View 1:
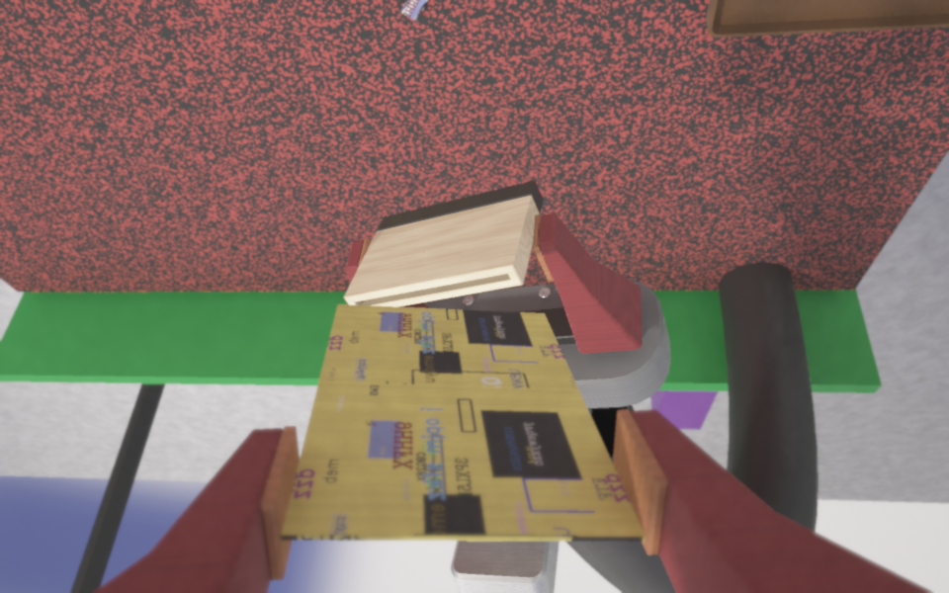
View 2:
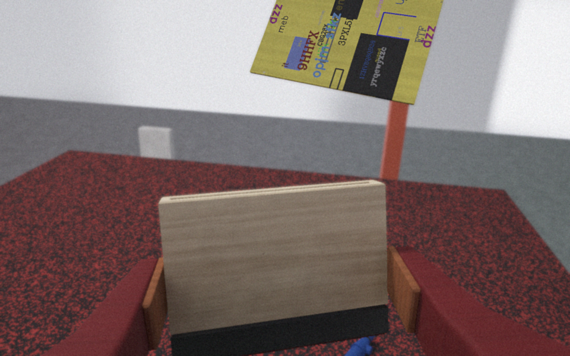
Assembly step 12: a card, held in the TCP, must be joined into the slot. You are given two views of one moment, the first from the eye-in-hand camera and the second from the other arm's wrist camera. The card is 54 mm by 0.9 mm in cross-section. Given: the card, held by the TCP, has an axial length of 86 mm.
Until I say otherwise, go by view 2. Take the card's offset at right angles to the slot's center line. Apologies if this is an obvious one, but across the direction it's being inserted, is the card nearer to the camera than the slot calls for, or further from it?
further
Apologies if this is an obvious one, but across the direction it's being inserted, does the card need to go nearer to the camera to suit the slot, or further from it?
nearer
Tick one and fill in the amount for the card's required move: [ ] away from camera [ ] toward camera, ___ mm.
Toward camera, 20 mm
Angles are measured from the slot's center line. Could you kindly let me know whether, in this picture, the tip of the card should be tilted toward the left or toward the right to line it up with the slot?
The tip should be tilted toward the right.
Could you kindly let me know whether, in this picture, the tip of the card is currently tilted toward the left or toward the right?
The tip is tilted toward the left.
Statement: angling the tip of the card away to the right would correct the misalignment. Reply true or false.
true
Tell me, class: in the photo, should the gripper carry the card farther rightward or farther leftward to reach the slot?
It should carry it farther leftward.
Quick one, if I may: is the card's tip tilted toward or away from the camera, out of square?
Toward
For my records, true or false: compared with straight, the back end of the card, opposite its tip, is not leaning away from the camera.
False
